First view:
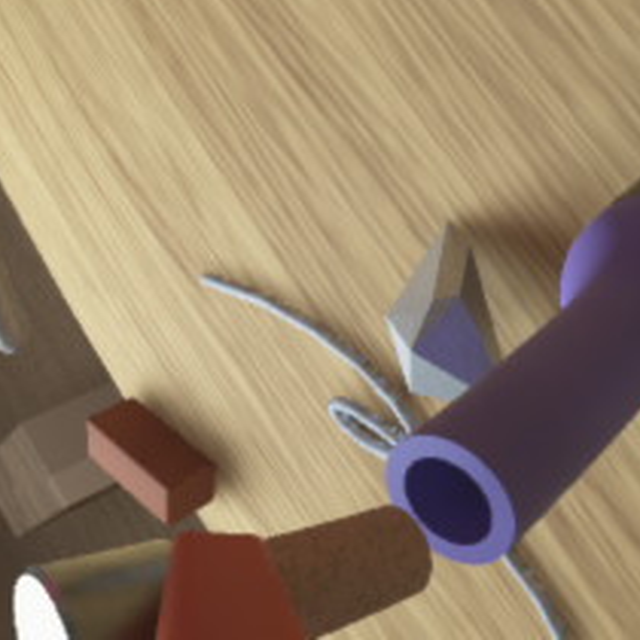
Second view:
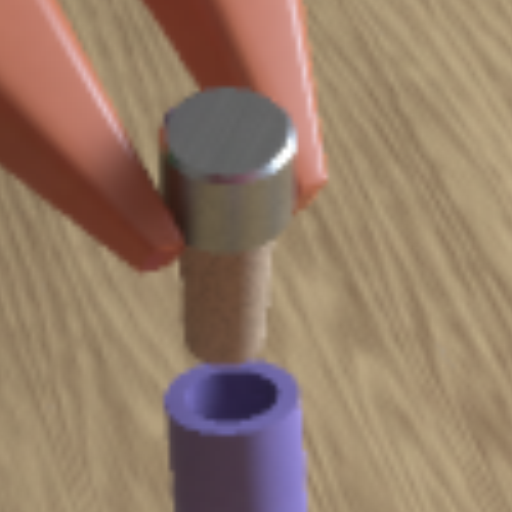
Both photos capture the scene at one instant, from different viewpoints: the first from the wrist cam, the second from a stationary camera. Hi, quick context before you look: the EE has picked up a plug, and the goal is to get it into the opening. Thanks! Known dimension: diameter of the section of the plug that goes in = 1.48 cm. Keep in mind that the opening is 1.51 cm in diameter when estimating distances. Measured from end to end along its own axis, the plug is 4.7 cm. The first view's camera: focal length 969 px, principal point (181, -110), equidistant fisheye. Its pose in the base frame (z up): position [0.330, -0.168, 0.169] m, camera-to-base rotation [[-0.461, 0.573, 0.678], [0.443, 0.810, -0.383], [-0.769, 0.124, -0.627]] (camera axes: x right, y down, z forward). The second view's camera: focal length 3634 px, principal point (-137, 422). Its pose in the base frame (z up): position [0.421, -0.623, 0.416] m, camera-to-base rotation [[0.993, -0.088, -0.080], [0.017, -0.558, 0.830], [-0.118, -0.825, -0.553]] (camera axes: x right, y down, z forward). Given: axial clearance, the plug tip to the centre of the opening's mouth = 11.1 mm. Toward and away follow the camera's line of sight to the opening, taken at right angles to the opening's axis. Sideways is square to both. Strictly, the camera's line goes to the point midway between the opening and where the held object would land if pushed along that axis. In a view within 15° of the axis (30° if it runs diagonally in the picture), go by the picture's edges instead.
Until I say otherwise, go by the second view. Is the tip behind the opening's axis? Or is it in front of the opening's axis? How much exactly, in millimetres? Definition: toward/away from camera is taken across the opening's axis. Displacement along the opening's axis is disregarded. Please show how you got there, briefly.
The second view: tip at (224, 336), opening at (231, 396)
The first view: tip at (398, 550), opening at (446, 502)
Let g be the gap along the axis, d the offset away from the second view's camera, and s the offset to the right in the second view
s ≈ -0.5 mm
In the second view it looks 9.6 mm out along the axis: 0.83 g + 0.56 d = 9.6
In the first view it looks 0.8 mm across the axis (right is positive): 0.92 d - 0.39 s = 0.8
Solving: g = 11.1 mm, d = 0.7 mm
=> Behind, 0.7 mm
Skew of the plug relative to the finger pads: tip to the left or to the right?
Right
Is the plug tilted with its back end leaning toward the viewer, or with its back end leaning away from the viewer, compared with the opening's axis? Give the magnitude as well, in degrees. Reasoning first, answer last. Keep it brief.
If it were straight, the plug would be seen about 57° from end-on
It's seen about 42° from end-on
Its back end leans 57 - 42 = 15° toward the viewer, so its tip points away from the viewer
=> Toward, 15°
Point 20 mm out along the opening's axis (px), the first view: (345, 583)
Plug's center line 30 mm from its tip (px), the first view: (187, 620)
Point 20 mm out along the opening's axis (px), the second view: (224, 292)
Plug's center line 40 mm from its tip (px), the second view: (226, 162)
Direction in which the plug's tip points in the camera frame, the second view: [0.06, 0.65, 0.76]
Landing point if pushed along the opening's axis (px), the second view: (228, 394)
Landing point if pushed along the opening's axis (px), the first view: (451, 505)
